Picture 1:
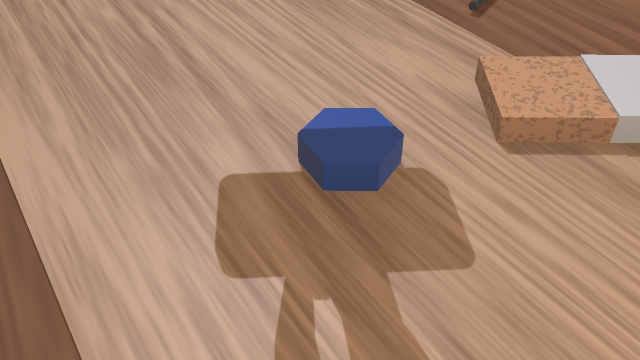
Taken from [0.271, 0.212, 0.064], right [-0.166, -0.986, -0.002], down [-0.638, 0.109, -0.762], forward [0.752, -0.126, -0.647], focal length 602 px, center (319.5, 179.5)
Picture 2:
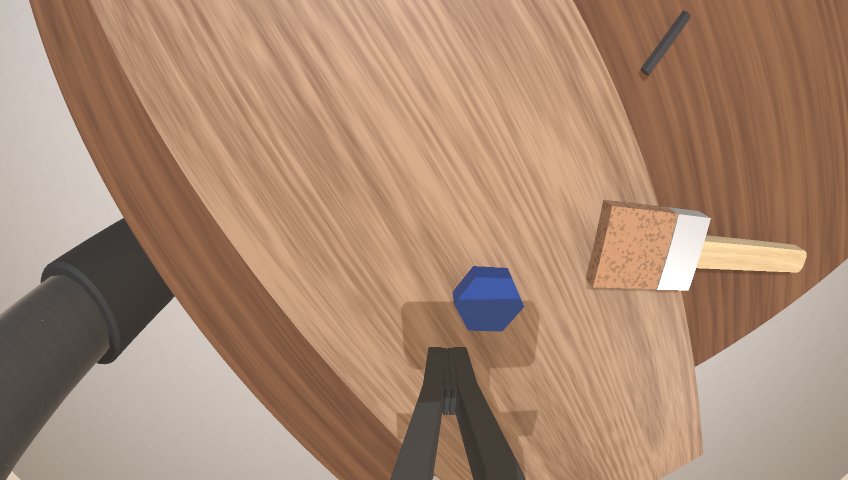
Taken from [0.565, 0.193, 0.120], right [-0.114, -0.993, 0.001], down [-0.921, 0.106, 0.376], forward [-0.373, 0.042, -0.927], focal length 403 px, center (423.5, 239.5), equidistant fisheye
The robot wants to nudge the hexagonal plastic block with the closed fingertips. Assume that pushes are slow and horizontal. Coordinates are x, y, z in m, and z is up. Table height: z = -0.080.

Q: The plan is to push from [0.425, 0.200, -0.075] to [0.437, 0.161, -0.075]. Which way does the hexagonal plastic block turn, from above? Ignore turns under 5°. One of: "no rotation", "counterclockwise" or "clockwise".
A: counterclockwise
